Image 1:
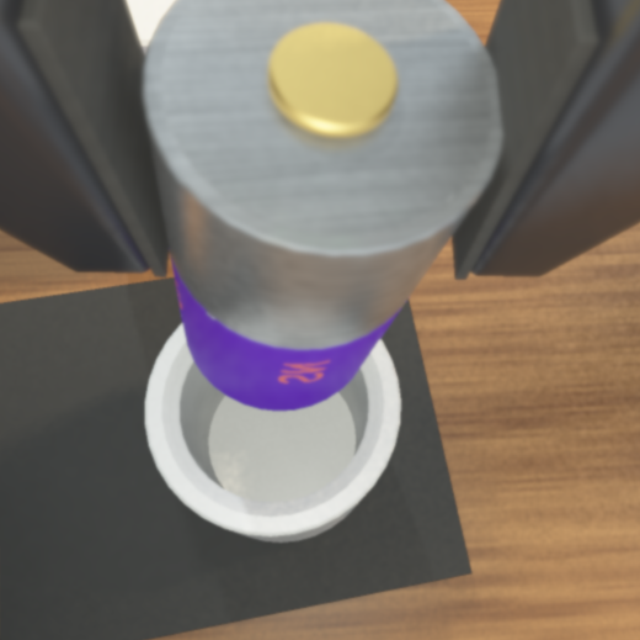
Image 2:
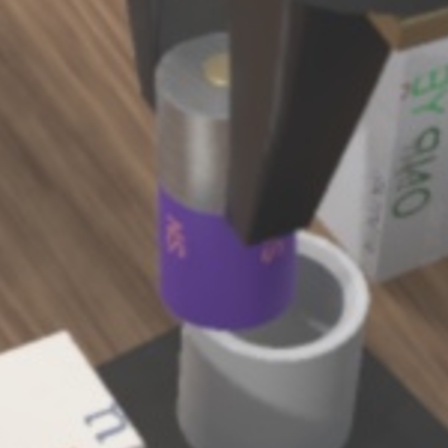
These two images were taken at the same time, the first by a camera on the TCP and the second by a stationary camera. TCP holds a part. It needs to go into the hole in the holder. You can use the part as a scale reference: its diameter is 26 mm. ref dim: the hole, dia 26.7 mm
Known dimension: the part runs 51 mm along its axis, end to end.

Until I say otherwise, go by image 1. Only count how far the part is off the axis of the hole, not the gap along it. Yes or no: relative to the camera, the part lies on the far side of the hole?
Yes
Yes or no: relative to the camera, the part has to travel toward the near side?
Yes
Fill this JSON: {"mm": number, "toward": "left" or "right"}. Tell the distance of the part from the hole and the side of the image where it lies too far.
{"mm": 2.6, "toward": "right"}
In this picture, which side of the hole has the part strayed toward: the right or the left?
It has strayed toward the right.
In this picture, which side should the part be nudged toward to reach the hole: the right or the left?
It should be nudged toward the left.
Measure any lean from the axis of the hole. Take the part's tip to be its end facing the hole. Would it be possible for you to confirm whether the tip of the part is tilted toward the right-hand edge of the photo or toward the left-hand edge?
It is tilted toward the left-hand edge.
